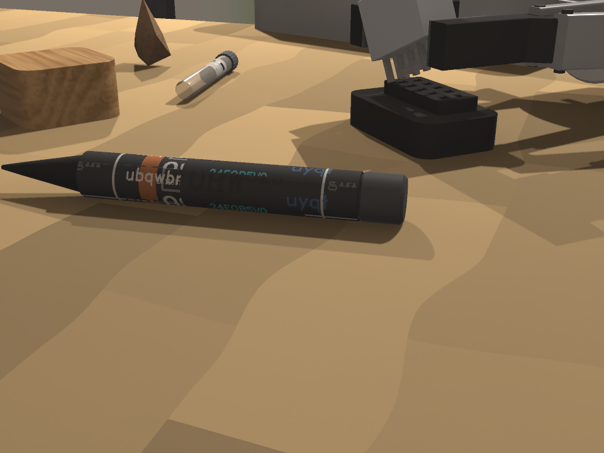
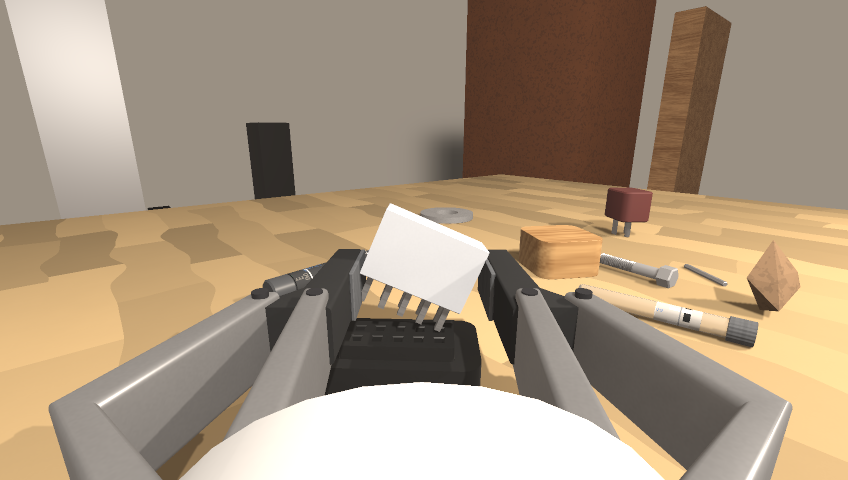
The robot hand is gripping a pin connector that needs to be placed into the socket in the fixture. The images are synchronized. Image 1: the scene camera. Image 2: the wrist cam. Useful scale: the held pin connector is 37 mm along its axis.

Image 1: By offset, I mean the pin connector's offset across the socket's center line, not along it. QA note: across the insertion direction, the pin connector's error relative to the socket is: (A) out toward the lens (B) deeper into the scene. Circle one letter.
A
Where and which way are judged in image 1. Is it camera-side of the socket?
Yes.
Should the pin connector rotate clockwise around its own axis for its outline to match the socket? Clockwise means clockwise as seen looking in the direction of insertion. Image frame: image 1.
yes
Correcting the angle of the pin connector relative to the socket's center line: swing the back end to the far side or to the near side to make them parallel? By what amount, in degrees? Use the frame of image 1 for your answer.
near side, 17°
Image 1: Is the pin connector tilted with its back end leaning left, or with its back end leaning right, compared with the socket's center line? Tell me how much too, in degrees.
left, 17°
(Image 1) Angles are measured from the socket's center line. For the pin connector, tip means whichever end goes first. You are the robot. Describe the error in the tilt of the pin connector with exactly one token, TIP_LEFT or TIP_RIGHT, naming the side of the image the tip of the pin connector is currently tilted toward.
TIP_RIGHT
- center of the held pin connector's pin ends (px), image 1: (419, 72)
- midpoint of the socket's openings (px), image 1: (429, 88)
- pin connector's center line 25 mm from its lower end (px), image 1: (405, 13)
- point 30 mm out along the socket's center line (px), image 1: (434, 15)
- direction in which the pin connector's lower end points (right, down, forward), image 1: [0.24, 0.97, 0.06]
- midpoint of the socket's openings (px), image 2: (398, 333)
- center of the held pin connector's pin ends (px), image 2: (400, 310)
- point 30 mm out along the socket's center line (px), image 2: (397, 261)
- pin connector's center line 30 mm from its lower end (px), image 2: (430, 243)
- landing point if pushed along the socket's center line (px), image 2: (400, 327)
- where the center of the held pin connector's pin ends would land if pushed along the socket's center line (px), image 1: (418, 89)
